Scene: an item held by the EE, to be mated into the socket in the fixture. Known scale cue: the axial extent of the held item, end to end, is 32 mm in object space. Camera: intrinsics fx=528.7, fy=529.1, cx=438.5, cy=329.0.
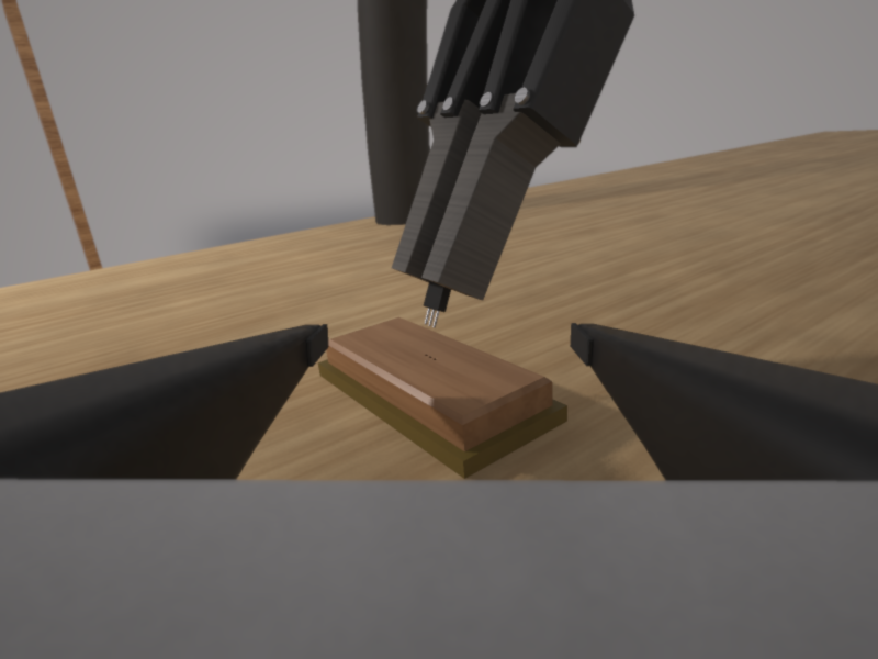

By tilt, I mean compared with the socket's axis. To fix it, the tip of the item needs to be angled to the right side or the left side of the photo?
It needs to be angled to the right side.
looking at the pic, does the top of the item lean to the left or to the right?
right
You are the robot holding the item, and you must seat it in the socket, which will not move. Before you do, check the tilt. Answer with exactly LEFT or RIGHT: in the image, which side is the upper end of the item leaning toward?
RIGHT
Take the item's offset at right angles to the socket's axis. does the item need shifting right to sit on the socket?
no
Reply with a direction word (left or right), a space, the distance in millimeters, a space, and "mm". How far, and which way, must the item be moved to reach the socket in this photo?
left 0.8 mm
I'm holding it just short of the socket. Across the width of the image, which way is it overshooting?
To the right.
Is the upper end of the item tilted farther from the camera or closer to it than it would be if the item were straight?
farther
